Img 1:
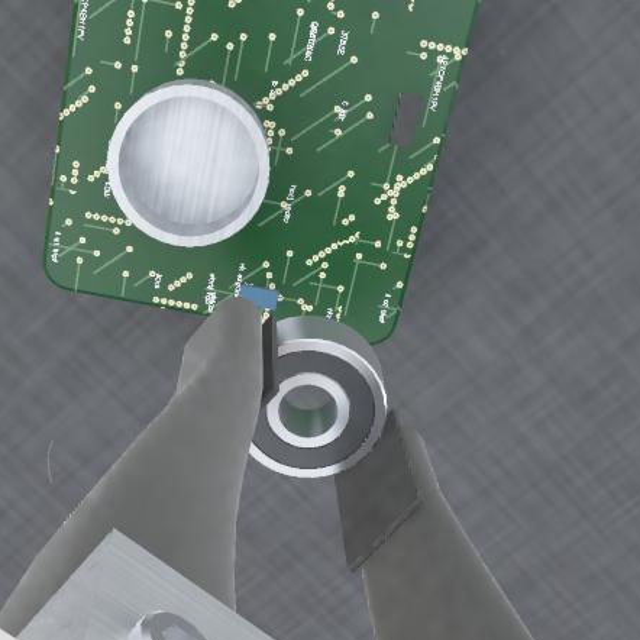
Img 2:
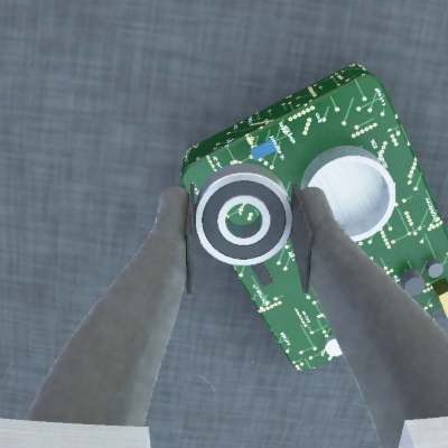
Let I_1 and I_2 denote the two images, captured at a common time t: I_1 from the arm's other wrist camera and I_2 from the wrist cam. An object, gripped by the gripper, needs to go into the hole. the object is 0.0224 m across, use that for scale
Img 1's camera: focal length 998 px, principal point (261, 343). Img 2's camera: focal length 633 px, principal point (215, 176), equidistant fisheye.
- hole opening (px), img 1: (188, 168)
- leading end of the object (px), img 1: (308, 384)
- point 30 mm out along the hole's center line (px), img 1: (173, 208)
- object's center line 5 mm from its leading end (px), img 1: (308, 399)
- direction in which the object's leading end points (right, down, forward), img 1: [0.04, -0.40, 0.91]
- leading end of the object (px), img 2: (242, 208)
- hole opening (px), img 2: (350, 200)
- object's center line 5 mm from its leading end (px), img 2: (243, 215)
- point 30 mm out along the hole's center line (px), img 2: (374, 247)
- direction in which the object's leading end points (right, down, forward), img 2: [0.00, -0.28, 0.96]
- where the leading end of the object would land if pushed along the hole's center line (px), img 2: (238, 170)
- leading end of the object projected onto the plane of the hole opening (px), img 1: (301, 325)

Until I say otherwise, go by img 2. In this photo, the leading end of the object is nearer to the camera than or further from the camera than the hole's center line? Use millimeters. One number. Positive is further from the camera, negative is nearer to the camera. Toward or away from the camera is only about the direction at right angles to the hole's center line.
-19.4

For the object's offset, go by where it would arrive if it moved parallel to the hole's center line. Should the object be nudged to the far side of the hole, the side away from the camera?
Yes

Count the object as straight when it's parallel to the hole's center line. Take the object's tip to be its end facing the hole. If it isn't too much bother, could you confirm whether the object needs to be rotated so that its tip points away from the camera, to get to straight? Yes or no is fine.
No

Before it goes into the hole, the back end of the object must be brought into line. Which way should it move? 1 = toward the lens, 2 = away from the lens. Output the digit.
2

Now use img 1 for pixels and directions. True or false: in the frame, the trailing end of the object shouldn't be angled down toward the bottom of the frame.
True
